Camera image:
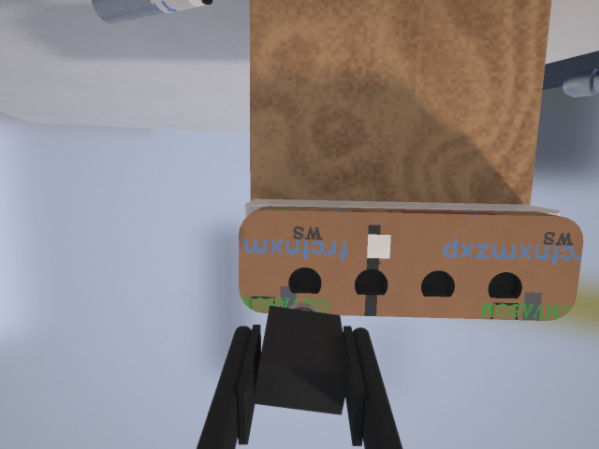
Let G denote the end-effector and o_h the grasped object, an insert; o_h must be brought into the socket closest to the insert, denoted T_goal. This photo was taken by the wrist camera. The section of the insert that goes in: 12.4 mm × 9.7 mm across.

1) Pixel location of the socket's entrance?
(305, 283)
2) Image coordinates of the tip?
(302, 317)
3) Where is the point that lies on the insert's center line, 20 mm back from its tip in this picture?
(301, 347)
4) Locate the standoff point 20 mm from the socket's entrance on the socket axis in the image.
(303, 298)
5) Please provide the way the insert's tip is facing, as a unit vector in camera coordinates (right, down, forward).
[0.00, -0.29, 0.96]
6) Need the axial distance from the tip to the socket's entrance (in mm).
22.2
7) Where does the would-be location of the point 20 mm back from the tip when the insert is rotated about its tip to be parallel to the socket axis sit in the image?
(300, 340)
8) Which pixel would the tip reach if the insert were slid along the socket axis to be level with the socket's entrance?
(304, 298)
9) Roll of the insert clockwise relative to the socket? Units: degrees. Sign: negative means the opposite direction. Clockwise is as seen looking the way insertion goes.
+7.9
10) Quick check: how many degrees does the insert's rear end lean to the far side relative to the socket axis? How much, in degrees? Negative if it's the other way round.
+7.4
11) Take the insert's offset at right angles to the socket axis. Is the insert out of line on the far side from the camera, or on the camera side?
On the far side from the camera, 6.3 mm.
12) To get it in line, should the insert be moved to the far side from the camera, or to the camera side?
To the camera side, 6.3 mm.
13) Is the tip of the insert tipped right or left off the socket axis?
left
